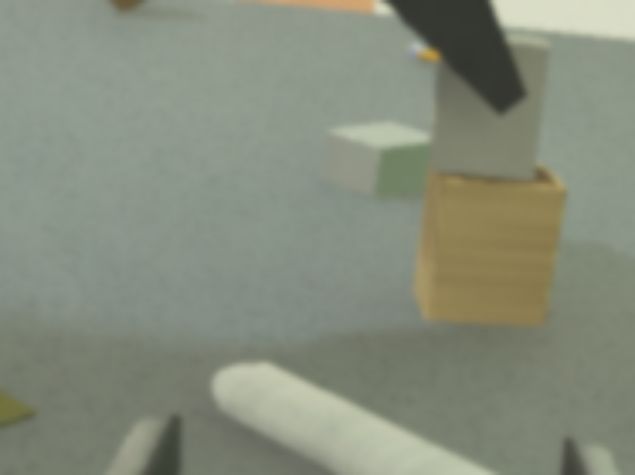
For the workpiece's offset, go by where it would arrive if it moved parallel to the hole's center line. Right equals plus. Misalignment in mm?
-3.3 mm
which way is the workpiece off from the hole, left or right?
left
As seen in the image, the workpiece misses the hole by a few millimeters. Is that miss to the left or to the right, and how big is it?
To the left, 3.3 mm
